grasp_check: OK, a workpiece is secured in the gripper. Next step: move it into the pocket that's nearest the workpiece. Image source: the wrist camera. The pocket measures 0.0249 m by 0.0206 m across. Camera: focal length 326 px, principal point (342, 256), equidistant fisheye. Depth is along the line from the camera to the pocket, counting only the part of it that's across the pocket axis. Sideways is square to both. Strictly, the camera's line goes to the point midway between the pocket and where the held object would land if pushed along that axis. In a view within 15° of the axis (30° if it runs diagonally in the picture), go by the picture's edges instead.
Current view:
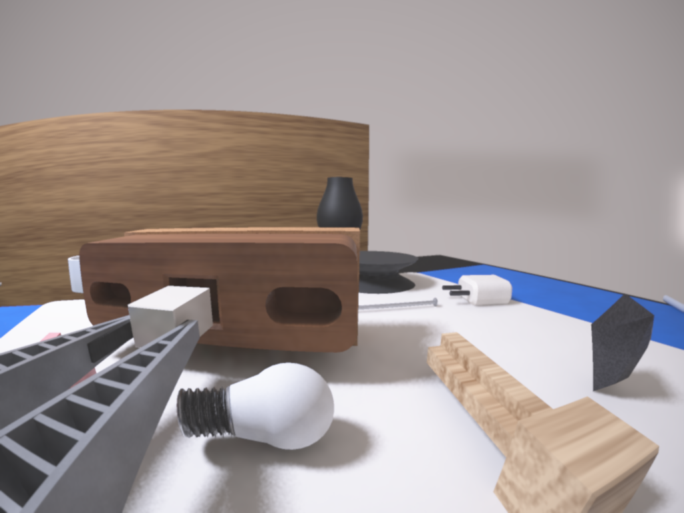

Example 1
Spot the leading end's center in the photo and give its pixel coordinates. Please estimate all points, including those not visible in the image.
(190, 305)

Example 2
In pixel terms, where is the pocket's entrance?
(191, 301)

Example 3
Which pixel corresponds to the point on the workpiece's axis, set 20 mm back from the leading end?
(167, 319)

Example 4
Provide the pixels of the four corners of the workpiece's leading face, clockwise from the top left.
(169, 286), (209, 288), (212, 323), (173, 320)

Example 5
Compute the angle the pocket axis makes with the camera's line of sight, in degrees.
33

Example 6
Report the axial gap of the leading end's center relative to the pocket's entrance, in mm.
1.5

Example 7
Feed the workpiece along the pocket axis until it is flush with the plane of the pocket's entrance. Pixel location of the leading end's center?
(191, 304)
